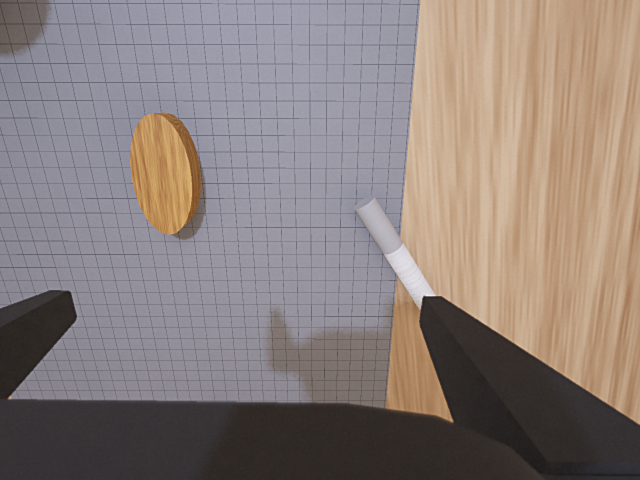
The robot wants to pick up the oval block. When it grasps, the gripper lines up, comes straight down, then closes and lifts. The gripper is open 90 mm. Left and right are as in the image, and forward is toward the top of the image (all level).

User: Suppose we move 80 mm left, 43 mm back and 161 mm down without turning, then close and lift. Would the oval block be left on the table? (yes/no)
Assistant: yes
